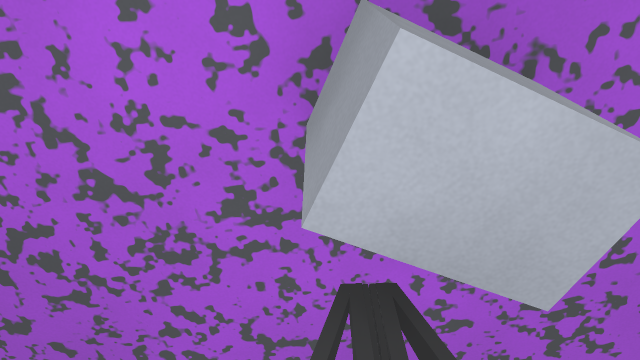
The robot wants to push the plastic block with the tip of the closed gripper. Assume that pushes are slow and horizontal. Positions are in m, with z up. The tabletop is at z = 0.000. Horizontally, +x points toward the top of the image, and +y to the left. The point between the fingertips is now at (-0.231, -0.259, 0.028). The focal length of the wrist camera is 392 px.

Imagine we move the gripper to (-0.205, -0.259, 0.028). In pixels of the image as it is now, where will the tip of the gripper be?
(377, 183)

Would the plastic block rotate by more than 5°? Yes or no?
Yes

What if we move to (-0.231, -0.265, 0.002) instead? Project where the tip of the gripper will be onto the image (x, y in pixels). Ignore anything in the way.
(378, 219)
